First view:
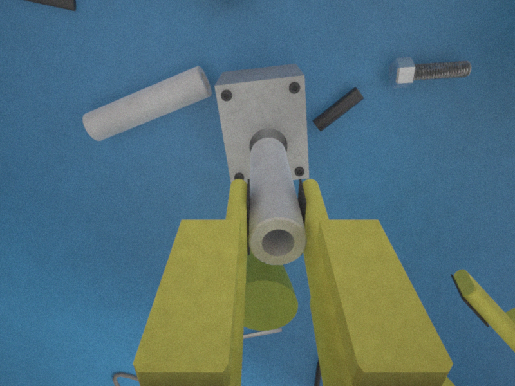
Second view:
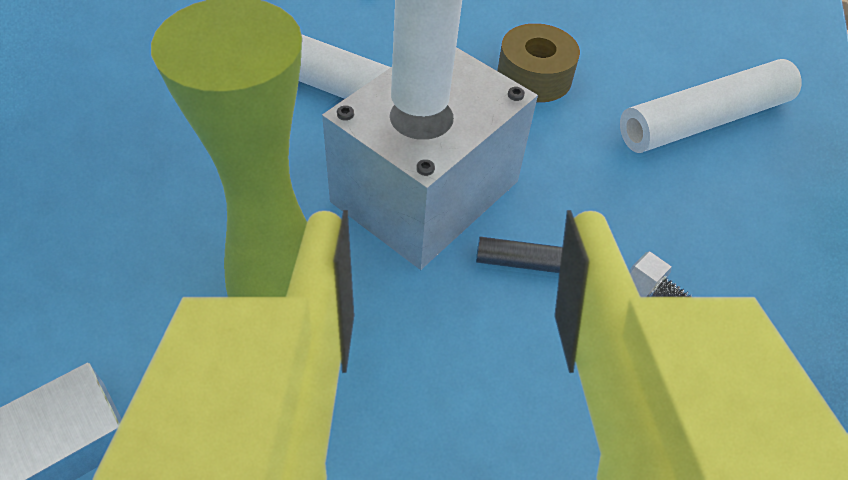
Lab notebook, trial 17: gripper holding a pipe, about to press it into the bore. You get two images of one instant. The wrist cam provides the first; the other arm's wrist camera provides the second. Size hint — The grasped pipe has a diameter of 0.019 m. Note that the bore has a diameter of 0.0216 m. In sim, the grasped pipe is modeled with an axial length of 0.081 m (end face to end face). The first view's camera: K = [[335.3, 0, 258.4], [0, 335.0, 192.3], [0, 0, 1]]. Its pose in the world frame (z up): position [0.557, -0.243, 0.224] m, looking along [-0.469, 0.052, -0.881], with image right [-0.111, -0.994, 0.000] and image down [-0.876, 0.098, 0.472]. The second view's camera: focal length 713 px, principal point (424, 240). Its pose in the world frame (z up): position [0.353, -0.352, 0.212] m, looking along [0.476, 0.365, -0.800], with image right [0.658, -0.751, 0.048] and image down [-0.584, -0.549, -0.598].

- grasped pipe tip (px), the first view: (268, 154)
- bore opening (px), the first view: (268, 146)
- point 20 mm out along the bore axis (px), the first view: (269, 160)
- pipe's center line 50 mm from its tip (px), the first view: (273, 197)
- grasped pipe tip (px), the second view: (420, 95)
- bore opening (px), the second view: (421, 116)
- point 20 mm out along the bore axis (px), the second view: (424, 69)
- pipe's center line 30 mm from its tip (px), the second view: (427, 17)
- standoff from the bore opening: 9.5 mm
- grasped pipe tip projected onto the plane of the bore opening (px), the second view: (418, 117)
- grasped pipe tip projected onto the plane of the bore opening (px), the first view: (267, 148)

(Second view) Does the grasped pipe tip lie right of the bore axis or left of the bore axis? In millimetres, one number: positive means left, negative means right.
0.9

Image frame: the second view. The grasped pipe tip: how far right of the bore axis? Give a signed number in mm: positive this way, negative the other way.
-0.9

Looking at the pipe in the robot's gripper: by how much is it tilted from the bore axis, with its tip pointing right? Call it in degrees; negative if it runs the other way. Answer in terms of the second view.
-1

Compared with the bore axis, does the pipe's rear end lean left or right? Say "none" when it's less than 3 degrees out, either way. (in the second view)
none
